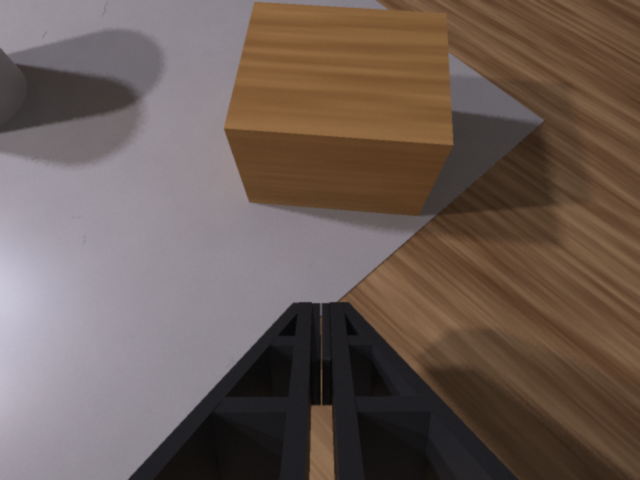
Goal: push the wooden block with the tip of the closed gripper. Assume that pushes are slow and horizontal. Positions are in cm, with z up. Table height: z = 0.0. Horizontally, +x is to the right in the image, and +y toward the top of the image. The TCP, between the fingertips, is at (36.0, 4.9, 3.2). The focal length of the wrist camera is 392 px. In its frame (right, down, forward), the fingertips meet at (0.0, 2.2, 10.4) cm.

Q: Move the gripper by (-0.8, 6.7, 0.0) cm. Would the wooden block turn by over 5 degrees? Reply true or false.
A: true

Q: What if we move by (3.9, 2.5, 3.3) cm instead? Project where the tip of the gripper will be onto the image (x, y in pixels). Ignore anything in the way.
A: (502, 174)

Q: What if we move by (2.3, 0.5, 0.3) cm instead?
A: (409, 299)

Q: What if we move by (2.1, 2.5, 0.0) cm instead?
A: (392, 237)

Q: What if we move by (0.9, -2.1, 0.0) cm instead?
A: (356, 409)

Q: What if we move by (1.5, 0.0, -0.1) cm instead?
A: (376, 324)

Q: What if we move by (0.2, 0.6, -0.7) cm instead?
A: (326, 307)
